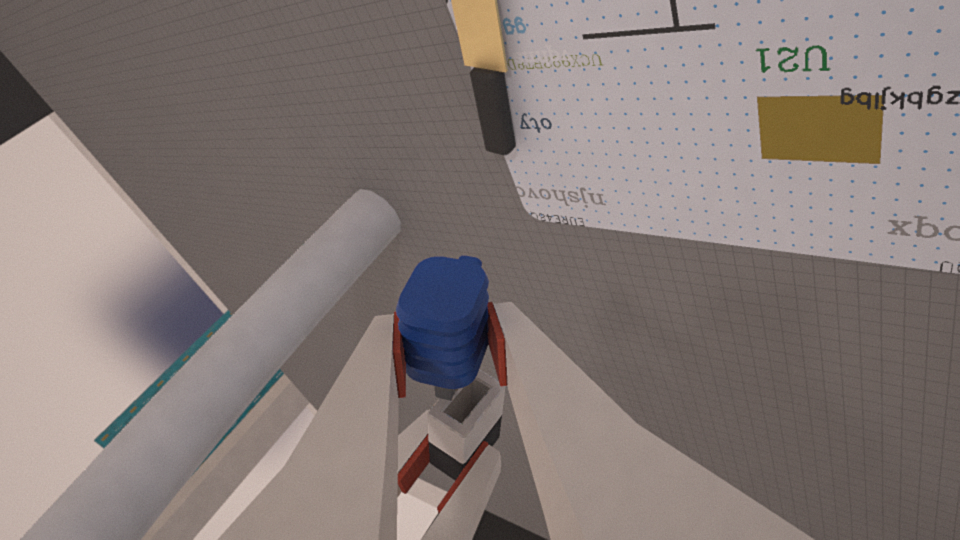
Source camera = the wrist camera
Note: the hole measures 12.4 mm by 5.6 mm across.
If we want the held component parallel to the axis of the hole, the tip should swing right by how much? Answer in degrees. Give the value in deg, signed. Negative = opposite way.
-3.0
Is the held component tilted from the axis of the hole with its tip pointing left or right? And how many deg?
3.0 degrees right
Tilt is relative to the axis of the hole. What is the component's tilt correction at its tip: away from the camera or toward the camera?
The tip needs 5.0° away from the camera.
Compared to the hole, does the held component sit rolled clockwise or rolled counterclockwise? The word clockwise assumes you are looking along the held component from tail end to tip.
counterclockwise
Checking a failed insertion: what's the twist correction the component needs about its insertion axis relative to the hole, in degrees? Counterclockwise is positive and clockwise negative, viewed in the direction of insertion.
-18.5°
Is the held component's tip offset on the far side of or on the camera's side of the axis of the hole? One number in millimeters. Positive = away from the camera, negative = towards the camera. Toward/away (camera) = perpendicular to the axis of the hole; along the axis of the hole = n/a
3.1
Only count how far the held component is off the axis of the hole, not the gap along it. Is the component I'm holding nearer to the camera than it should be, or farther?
It's farther than it should be.
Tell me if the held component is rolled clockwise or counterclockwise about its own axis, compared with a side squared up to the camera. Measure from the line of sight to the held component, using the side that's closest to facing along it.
clockwise
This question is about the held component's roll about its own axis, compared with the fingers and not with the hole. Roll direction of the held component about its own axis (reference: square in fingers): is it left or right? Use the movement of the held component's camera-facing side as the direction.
left
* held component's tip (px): (450, 384)
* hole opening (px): (467, 398)
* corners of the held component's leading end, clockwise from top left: (449, 368), (462, 371), (451, 401), (437, 397)
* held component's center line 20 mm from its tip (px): (446, 329)
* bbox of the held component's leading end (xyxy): [437, 368, 462, 401]
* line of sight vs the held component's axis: 38.3 degrees
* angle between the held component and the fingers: 68.2 degrees
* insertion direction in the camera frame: [-0.03, 0.69, 0.73]
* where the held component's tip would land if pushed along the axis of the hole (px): (450, 387)
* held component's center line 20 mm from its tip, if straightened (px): (450, 335)
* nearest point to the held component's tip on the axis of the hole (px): (467, 395)
